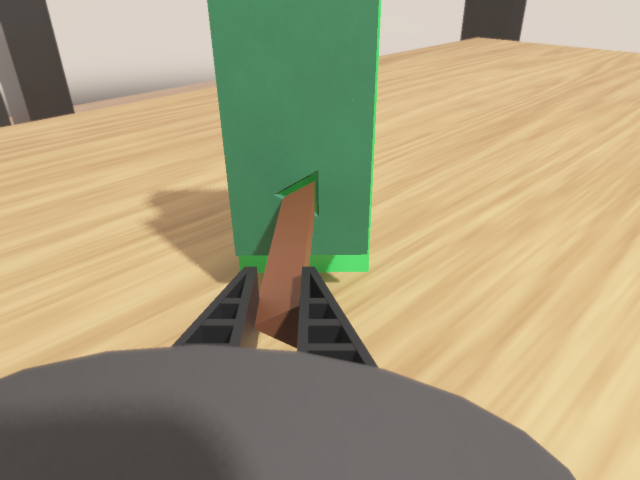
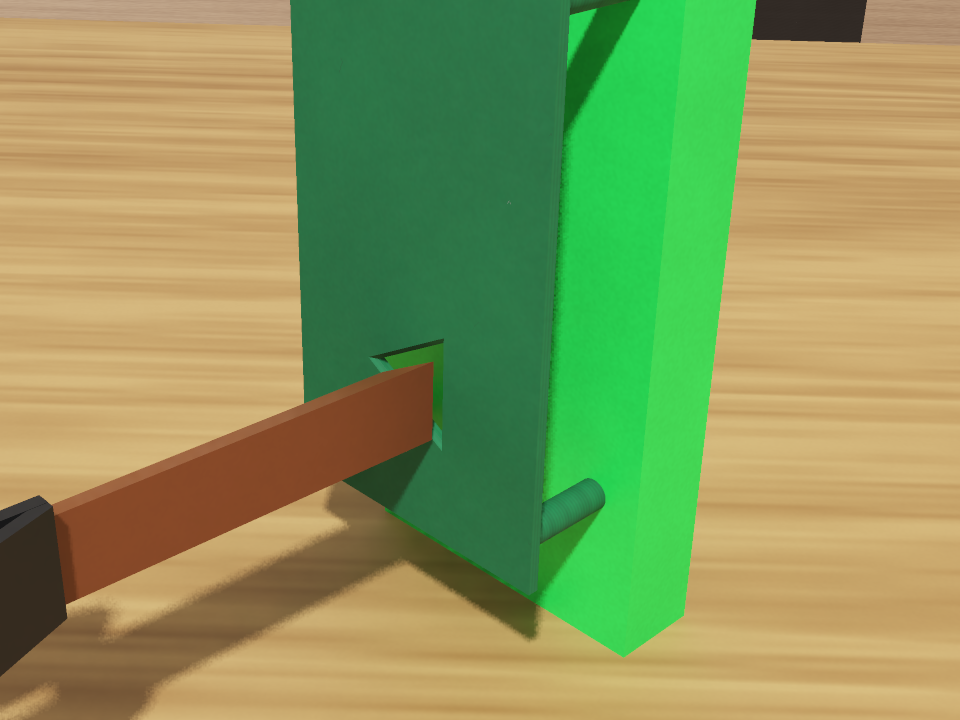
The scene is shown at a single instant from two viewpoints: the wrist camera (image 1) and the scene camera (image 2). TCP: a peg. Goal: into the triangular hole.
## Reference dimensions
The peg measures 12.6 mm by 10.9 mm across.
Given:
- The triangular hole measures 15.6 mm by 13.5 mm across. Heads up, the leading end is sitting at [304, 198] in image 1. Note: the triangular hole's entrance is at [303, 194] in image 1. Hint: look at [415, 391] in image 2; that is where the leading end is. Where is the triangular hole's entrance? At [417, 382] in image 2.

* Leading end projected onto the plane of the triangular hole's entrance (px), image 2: [417, 390]
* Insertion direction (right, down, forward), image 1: [0.00, -0.49, 0.87]
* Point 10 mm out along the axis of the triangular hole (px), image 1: [302, 207]
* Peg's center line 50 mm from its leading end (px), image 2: [98, 524]

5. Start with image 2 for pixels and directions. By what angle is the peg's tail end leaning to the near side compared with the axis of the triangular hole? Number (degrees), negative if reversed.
-2

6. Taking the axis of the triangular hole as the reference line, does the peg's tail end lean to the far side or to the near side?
Far side
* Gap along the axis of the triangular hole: 0.4 mm
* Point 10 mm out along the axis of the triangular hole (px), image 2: [363, 406]
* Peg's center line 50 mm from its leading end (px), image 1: [290, 280]

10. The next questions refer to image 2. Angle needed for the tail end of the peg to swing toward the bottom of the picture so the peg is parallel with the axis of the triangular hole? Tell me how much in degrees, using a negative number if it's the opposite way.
1

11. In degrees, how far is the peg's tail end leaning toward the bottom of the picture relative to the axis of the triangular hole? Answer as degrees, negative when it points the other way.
-1
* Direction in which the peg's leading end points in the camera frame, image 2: [0.73, -0.30, 0.61]
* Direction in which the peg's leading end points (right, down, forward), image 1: [0.04, -0.49, 0.87]
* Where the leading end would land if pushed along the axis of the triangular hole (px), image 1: [304, 197]

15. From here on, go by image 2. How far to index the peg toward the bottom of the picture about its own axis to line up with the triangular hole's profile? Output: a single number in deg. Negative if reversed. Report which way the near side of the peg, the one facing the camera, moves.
-1

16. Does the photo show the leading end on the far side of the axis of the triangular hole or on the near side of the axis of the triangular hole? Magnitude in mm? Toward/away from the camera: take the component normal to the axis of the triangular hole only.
Far side, 0.6 mm

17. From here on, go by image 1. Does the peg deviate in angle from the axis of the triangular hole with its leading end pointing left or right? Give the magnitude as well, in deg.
Right, 2 degrees
